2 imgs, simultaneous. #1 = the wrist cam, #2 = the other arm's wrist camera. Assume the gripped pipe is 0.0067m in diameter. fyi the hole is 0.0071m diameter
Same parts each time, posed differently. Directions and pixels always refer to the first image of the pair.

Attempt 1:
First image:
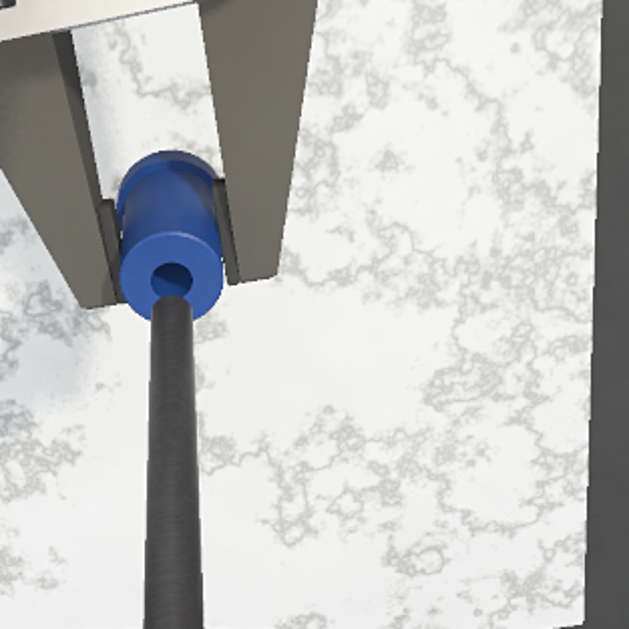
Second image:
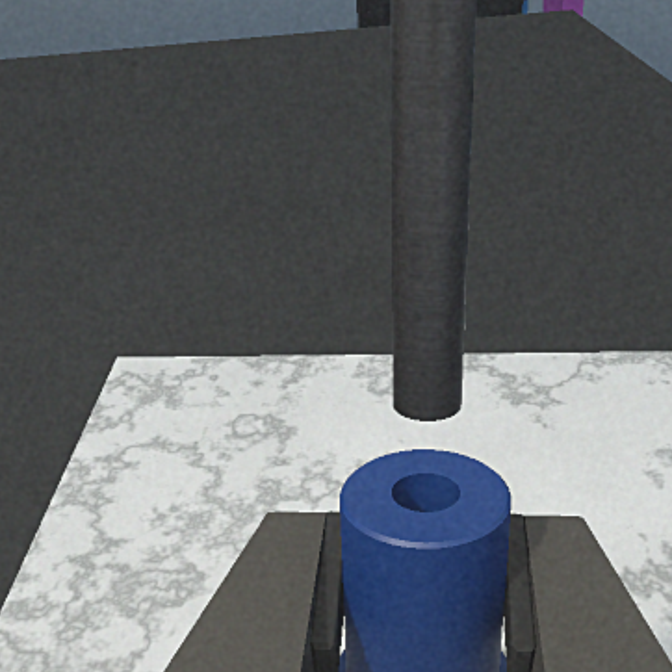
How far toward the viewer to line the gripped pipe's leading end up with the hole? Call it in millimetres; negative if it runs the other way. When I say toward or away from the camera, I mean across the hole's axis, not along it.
0.0
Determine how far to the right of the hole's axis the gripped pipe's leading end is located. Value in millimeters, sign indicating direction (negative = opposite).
0.0
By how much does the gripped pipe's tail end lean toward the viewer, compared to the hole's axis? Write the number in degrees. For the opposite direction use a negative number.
0
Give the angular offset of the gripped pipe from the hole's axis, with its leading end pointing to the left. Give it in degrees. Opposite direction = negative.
0
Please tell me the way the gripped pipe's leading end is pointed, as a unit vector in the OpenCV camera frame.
[0.00, -0.67, 0.74]
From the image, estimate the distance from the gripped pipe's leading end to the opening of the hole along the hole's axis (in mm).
10.2 mm

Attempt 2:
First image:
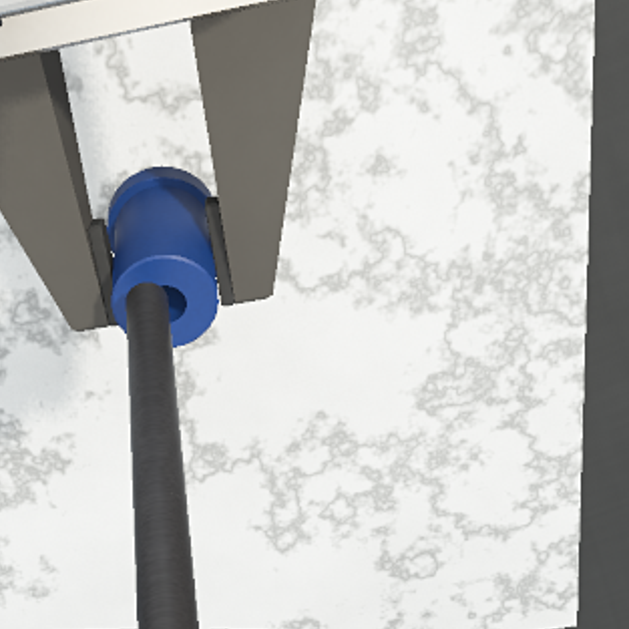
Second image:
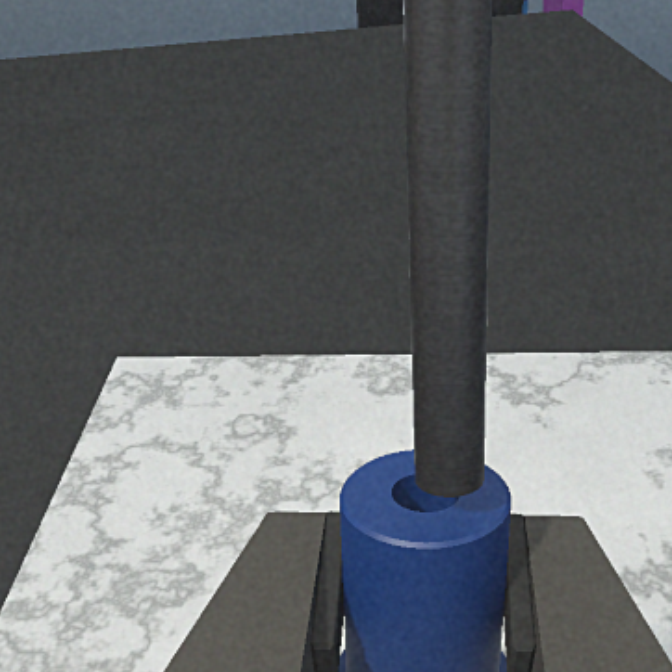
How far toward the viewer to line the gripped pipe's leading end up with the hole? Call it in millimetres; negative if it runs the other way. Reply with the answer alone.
-3.3
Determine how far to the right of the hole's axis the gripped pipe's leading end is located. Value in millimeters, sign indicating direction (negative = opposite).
-2.9
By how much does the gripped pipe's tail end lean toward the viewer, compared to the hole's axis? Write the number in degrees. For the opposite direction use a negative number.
-1
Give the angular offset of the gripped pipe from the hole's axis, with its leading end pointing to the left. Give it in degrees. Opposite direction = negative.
+2
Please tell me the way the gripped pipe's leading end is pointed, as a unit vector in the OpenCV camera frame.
[-0.05, -0.70, 0.72]
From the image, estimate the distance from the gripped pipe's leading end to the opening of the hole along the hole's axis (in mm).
4.2 mm

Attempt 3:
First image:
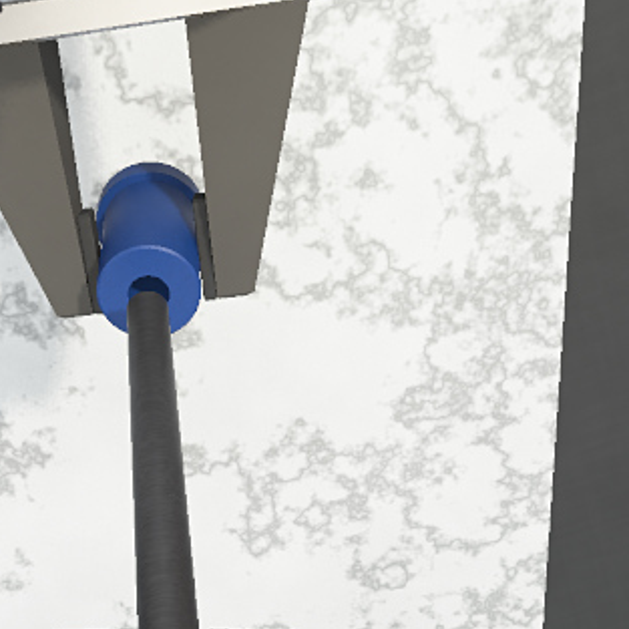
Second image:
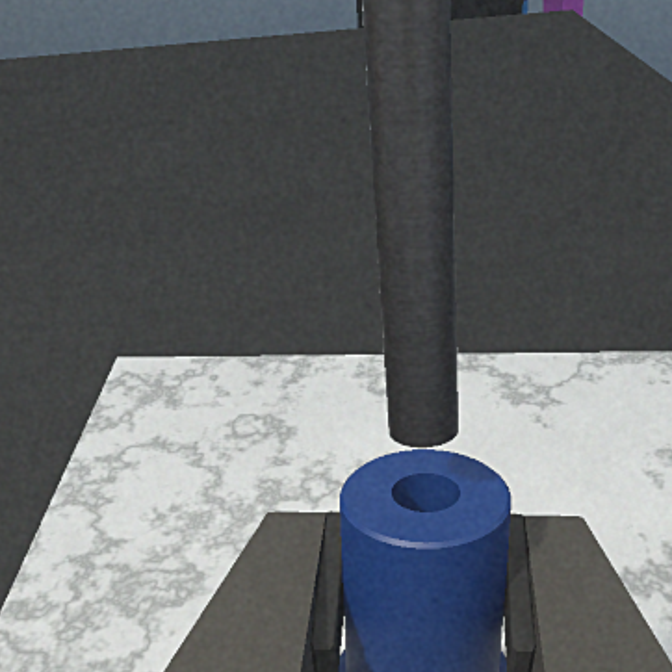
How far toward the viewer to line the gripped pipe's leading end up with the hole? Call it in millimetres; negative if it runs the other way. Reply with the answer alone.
-2.3
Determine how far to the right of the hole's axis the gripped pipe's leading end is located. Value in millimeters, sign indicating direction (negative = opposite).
-0.1
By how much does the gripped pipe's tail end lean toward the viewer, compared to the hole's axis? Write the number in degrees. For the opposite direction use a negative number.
-1
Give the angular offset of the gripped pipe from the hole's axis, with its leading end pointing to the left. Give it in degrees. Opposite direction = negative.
+3
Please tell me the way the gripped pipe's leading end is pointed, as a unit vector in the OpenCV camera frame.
[-0.05, -0.68, 0.73]
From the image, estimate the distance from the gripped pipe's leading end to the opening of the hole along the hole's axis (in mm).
8.6 mm

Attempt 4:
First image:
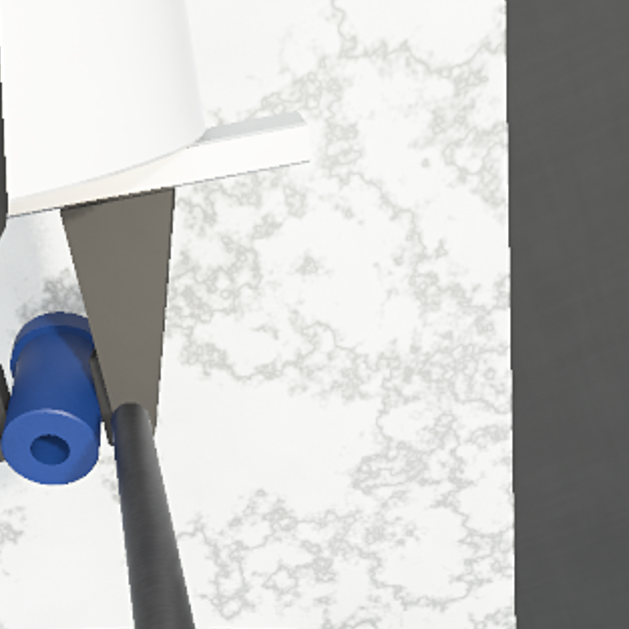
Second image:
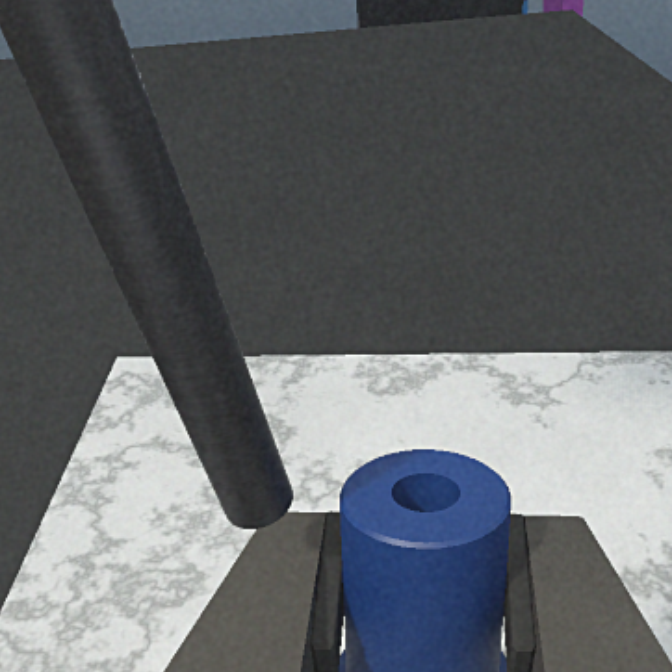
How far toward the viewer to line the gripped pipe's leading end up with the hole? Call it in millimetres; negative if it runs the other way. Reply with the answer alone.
-10.1
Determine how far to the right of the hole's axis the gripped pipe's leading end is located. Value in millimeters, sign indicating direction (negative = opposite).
+13.4
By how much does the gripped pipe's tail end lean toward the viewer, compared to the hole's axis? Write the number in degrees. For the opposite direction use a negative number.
+17
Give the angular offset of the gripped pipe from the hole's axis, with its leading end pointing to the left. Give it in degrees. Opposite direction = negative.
+3
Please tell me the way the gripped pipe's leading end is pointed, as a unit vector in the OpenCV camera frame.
[-0.09, -0.43, 0.90]
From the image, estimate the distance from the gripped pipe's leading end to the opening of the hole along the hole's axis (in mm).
2.3 mm
